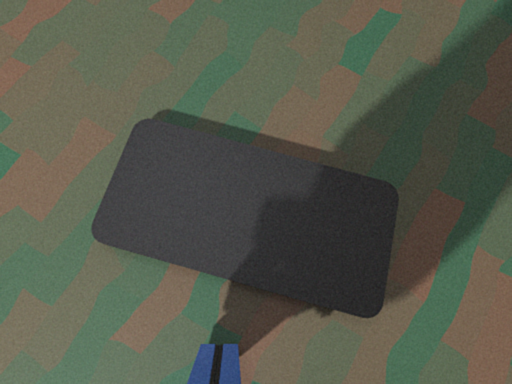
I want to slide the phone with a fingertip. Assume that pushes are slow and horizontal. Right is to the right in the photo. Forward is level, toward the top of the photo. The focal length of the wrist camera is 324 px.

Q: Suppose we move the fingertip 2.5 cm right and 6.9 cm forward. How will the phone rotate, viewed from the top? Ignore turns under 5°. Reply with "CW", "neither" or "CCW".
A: CCW
